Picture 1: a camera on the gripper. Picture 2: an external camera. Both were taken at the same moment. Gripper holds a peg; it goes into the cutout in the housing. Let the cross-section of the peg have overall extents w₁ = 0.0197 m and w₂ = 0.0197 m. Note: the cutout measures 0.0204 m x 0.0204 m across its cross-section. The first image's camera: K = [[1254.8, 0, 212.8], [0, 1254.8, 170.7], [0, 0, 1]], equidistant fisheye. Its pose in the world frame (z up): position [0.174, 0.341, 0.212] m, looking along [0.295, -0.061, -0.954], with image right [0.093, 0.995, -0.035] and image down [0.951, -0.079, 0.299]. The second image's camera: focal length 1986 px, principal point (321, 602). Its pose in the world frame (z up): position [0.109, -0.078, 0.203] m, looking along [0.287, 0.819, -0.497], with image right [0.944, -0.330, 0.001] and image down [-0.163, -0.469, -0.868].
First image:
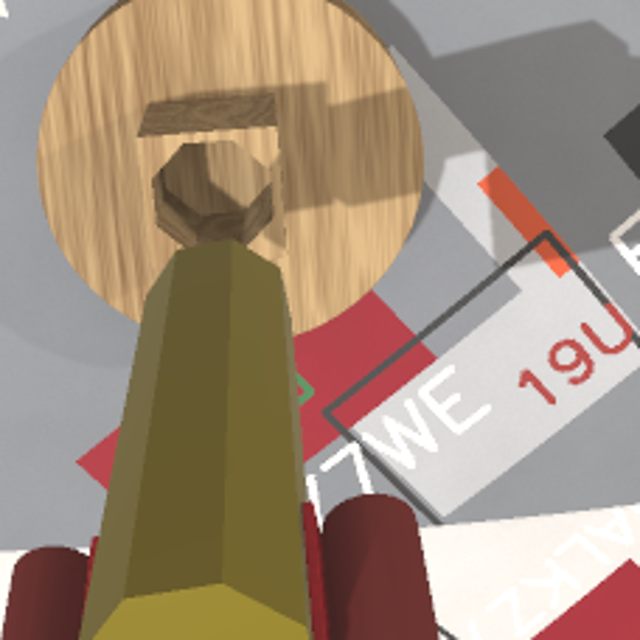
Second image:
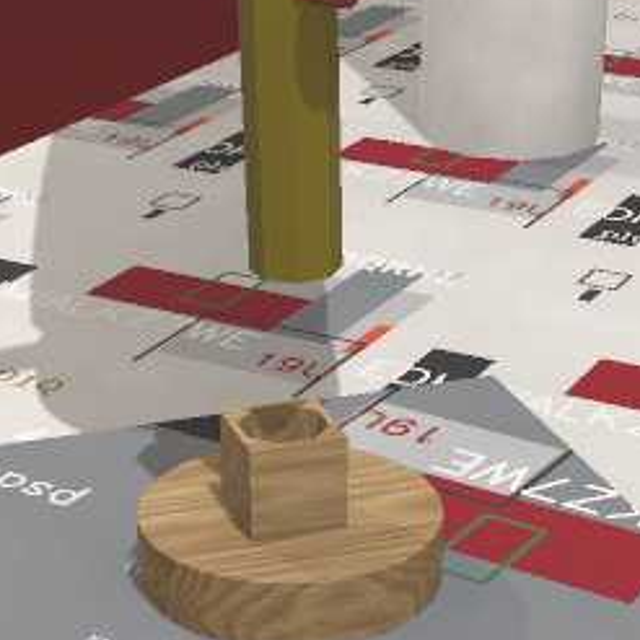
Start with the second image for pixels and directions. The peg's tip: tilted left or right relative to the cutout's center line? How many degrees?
Right, 1.4°

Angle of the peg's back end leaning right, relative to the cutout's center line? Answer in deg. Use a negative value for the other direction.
-1.4

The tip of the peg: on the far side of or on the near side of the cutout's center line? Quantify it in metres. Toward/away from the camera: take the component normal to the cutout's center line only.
Far side, 0.0031 m

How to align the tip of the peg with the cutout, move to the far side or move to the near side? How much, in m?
Near side, 0.0031 m
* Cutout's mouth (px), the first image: (212, 198)
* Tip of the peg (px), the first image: (219, 307)
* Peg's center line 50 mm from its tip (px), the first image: (210, 481)
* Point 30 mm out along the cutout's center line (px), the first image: (205, 262)
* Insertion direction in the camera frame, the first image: [0.03, -0.30, 0.95]
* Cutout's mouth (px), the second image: (283, 423)
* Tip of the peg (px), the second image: (296, 267)
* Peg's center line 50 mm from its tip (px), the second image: (289, 45)
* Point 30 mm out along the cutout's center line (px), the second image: (282, 303)
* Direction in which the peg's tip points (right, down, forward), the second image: [0.02, 0.87, 0.49]
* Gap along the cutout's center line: 0.0375 m
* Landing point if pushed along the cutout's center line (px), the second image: (296, 418)
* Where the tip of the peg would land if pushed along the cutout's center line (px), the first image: (225, 219)

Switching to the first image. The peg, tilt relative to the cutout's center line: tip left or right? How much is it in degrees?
Left, 0.5°
